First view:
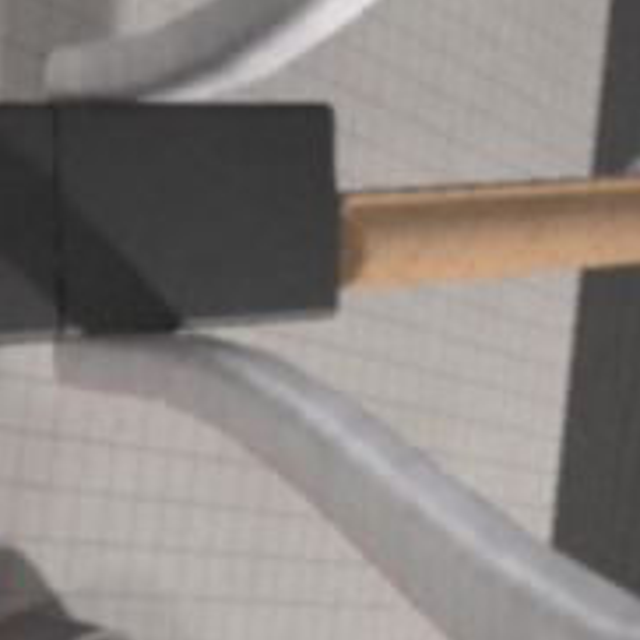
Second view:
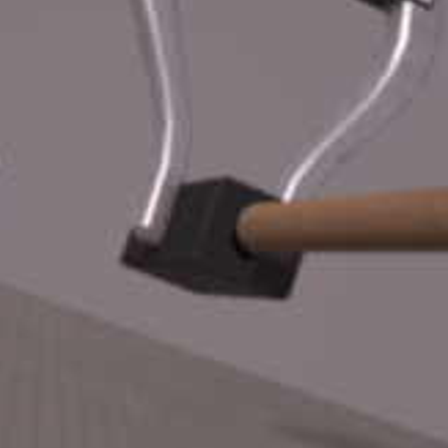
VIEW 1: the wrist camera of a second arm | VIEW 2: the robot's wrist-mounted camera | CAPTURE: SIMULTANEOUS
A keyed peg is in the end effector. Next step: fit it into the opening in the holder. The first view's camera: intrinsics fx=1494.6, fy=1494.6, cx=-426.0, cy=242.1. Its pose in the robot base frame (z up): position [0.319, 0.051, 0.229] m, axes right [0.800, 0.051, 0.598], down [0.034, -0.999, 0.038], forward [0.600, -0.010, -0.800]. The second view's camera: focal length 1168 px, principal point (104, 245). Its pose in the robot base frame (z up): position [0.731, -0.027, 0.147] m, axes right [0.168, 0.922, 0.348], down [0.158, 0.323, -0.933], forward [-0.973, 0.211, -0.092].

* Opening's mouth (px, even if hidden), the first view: (261, 212)
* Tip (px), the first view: (327, 248)
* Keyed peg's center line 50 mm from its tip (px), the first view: (585, 228)
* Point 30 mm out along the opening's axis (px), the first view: (431, 205)
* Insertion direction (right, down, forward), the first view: [-0.91, 0.04, -0.42]
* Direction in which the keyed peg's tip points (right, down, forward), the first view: [-0.91, 0.05, -0.42]
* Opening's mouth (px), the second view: (256, 238)
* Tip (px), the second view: (259, 228)
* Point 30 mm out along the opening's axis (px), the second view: (323, 235)
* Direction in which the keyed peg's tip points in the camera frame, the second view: [-0.32, 0.01, 0.95]
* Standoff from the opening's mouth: 10.6 mm
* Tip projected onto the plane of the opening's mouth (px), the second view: (238, 229)
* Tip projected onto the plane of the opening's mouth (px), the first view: (264, 252)
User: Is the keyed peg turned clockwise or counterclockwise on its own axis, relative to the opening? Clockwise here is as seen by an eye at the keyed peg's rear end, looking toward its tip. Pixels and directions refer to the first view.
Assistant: Counterclockwise
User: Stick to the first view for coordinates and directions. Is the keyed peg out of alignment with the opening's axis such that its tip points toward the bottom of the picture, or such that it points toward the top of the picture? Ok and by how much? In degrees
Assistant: Down, 1°
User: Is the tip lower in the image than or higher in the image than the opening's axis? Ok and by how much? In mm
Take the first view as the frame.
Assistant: Lower, 4.8 mm
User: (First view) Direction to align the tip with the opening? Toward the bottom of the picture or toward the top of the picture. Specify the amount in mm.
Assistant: Up, 4.8 mm
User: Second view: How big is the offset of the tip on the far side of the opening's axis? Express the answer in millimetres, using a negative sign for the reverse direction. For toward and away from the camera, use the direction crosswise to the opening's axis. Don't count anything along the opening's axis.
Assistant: -4.3
